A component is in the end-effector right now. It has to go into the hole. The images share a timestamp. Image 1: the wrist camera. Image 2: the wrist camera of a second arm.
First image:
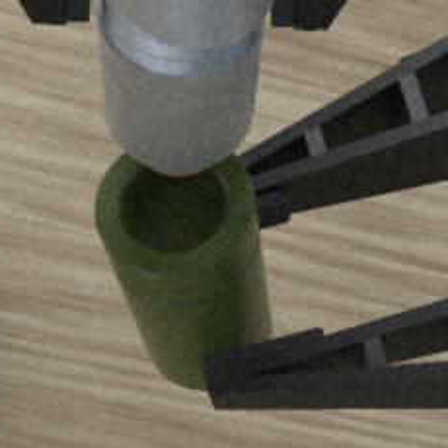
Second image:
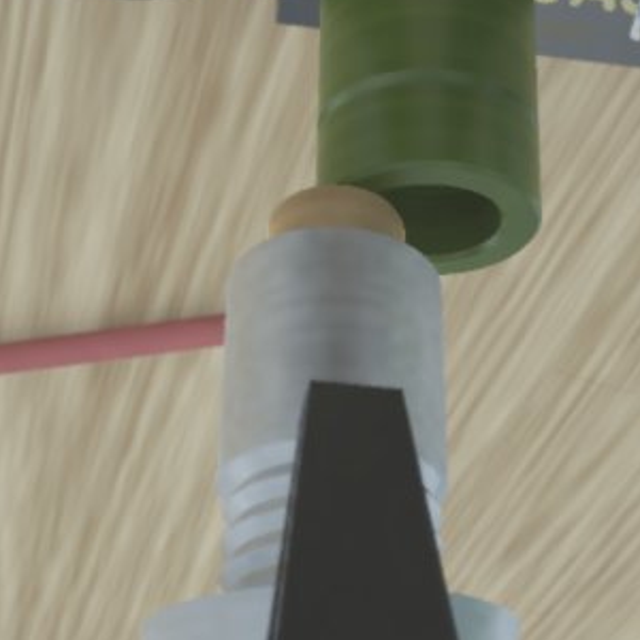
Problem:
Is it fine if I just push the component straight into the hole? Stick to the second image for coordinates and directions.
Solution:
Not yet. Swing the component's tail end 8° to the far side, pivoting on its tip. Move the component 7.6 mm right and 2.1 mm to the far side. Then guide it straight in.
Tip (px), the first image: [178, 137]
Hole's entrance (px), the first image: [173, 202]
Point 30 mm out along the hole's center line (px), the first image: [131, 47]
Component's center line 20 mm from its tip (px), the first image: [180, 29]
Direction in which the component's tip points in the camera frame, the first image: [-0.01, 0.29, 0.96]
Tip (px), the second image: [336, 225]
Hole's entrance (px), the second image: [428, 225]
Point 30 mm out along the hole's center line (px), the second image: [429, 576]
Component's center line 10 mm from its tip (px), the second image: [335, 329]
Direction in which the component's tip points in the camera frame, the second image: [-0.03, -0.89, 0.46]
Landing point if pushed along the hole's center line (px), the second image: [336, 211]
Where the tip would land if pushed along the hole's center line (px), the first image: [179, 143]
